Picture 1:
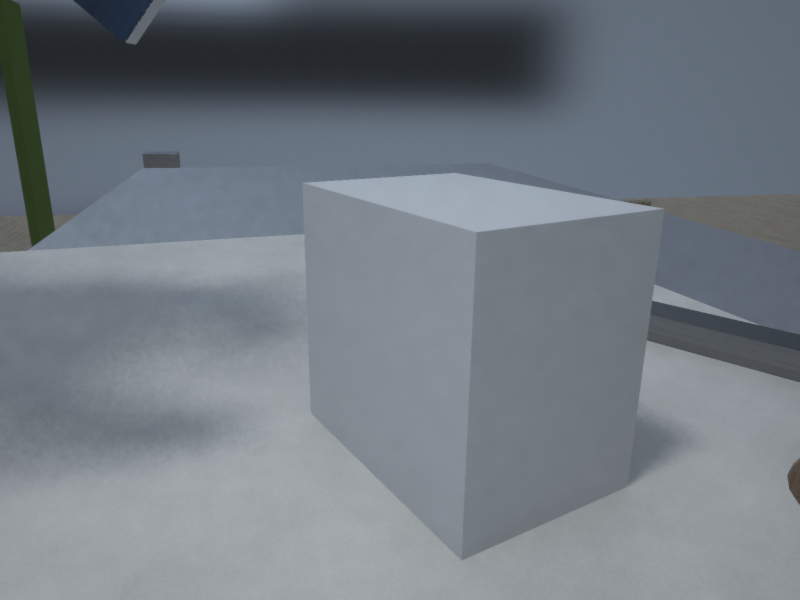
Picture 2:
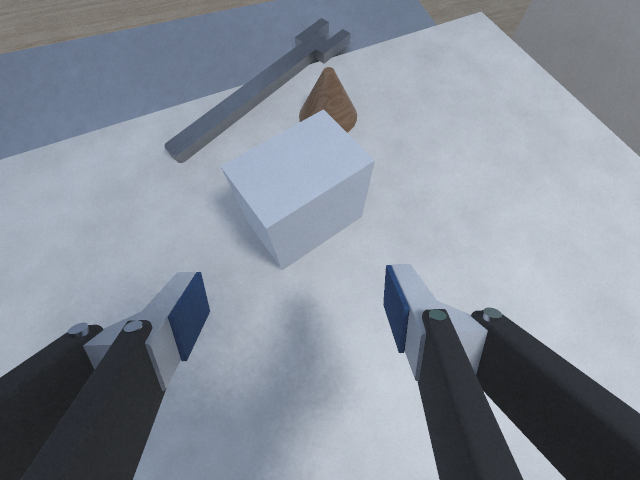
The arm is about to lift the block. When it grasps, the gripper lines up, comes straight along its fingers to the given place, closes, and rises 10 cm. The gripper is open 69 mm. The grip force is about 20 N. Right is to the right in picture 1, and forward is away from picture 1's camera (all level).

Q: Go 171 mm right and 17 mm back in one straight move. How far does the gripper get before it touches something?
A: All the way
